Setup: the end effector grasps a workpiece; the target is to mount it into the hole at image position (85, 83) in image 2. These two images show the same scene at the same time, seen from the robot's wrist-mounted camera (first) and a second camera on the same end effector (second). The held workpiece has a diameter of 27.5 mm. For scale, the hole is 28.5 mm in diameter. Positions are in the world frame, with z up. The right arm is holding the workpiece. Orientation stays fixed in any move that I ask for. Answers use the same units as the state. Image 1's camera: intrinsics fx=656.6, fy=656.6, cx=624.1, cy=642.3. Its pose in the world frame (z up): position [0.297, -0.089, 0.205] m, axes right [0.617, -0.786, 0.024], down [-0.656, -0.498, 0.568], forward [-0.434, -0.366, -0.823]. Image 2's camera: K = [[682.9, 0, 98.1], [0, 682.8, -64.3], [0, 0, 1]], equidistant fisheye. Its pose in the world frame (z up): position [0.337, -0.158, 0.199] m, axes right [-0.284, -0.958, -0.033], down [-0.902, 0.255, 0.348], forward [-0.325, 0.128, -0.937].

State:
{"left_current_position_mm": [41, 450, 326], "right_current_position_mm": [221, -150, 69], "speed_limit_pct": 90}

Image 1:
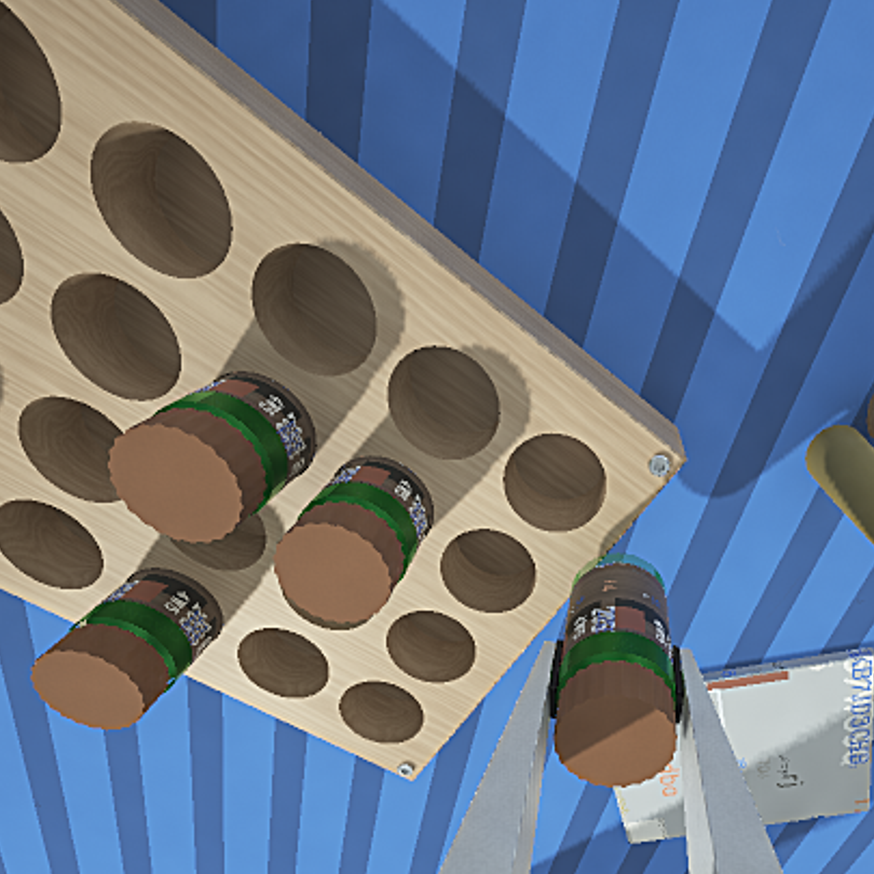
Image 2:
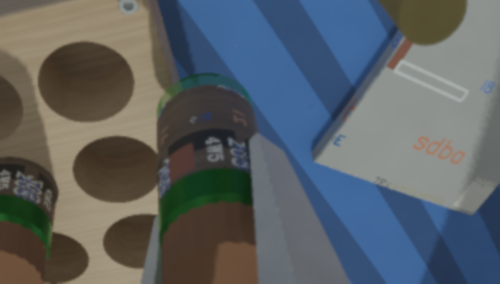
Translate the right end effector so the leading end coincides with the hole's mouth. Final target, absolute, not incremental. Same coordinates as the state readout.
[234, -118, 61]
